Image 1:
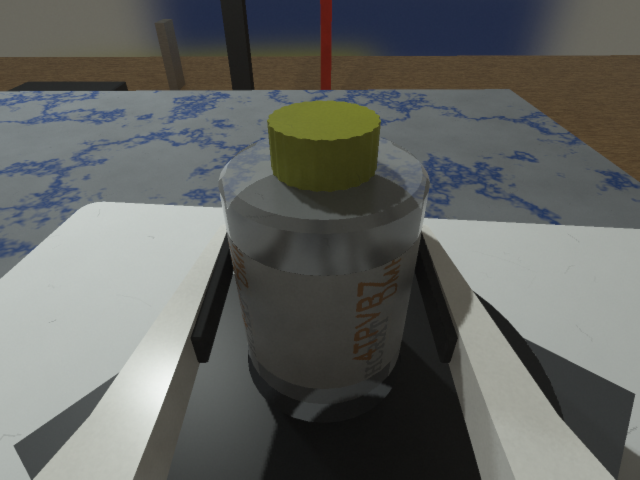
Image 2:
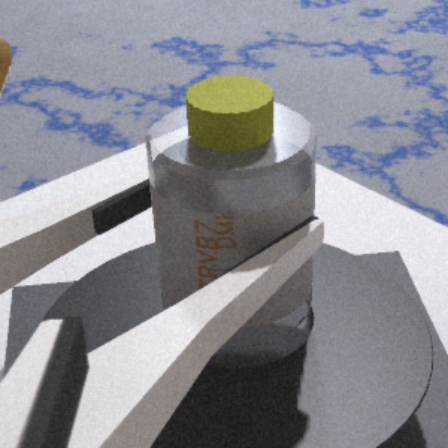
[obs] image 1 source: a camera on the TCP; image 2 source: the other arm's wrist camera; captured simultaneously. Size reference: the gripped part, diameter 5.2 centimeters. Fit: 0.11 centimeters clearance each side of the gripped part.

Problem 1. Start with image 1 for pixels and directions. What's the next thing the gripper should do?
It's lined up and straight, so push it straight in.
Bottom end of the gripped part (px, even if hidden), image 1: [324, 336]
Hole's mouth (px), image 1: [324, 348]
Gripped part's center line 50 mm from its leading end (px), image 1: [324, 217]
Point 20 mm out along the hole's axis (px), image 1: [324, 310]
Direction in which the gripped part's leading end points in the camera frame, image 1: [0.00, 0.81, 0.59]
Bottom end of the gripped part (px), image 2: [237, 303]
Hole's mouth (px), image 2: [237, 317]
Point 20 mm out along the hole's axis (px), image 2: [236, 271]
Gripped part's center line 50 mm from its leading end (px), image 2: [232, 176]
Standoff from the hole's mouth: 6.4 mm
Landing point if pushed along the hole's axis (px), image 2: [237, 317]
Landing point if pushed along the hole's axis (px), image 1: [324, 348]
